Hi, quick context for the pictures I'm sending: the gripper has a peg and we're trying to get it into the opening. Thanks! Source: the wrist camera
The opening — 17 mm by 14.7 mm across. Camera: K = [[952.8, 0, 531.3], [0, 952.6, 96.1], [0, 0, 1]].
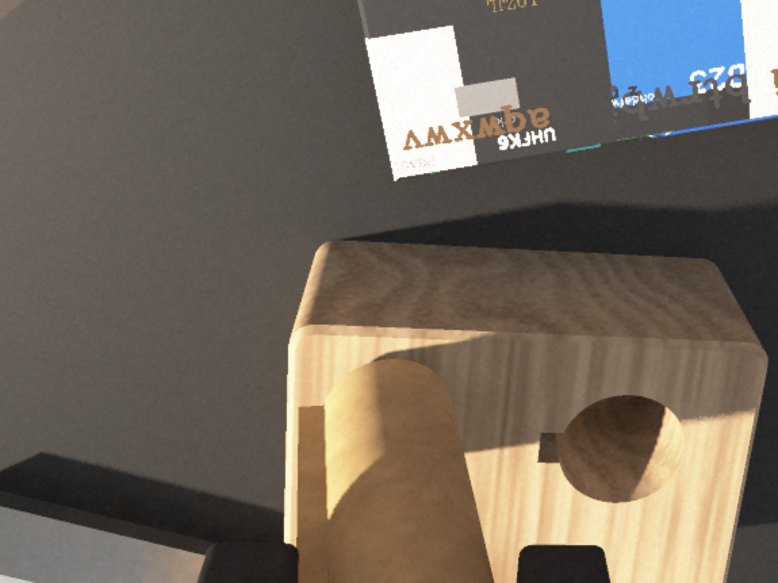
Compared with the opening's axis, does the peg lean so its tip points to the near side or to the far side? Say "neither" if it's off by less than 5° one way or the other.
neither

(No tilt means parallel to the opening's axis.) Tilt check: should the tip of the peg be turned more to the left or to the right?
right

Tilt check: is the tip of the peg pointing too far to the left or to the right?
left

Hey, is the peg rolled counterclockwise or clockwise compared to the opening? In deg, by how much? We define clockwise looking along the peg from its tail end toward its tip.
Counterclockwise, 1°

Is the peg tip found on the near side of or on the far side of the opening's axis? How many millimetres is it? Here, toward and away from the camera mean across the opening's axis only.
Near side, 9 mm
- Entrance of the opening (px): (622, 450)
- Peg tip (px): (387, 416)
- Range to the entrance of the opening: 11.7 cm
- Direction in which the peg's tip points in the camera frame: [-0.22, -0.31, 0.93]
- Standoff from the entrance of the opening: 1 mm
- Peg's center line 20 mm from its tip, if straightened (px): (373, 553)
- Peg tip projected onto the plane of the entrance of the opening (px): (388, 409)
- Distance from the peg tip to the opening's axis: 27 mm
